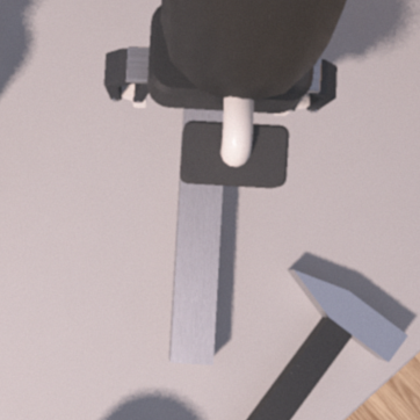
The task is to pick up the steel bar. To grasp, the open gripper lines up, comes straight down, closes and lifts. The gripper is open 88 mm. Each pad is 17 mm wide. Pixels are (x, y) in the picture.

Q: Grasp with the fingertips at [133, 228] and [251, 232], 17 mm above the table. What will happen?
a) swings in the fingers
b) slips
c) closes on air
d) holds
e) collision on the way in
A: d
